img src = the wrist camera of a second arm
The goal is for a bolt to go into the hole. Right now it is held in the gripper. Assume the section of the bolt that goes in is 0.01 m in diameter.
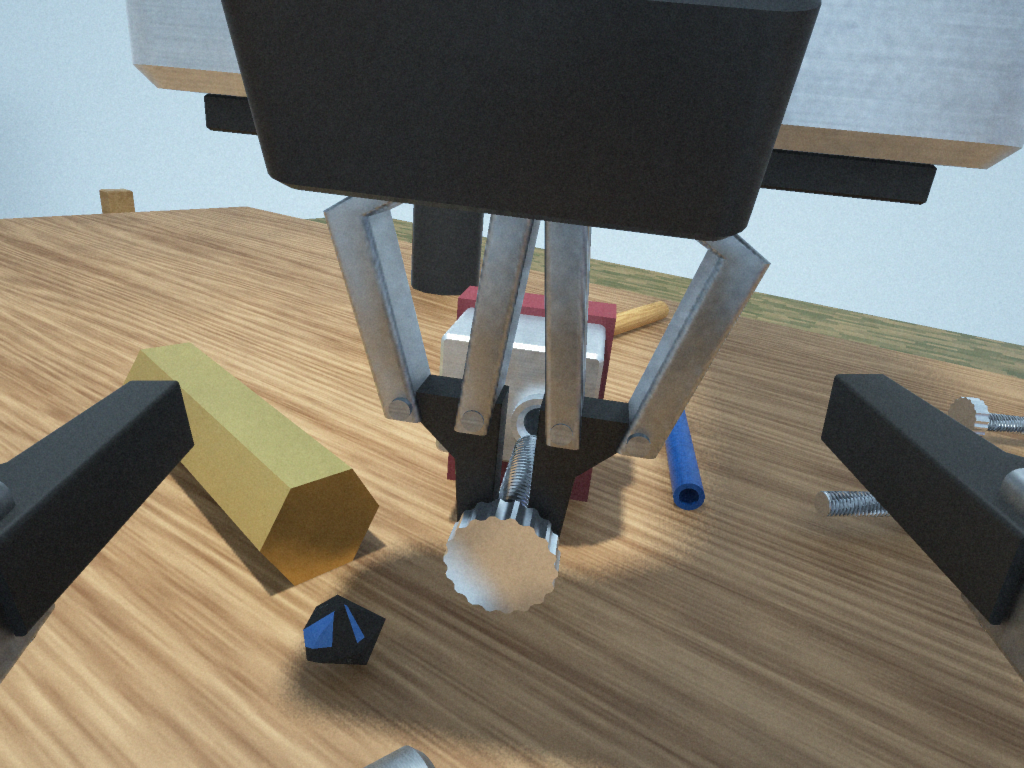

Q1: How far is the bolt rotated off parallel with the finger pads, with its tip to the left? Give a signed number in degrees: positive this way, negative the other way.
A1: 0

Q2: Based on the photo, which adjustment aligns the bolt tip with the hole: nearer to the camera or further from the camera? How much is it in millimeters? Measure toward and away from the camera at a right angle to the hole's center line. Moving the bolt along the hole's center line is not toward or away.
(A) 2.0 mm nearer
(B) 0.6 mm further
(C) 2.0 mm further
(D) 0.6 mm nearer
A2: C
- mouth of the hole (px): (539, 425)
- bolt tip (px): (531, 449)
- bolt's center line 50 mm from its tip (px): (502, 556)
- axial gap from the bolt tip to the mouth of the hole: 20.8 mm
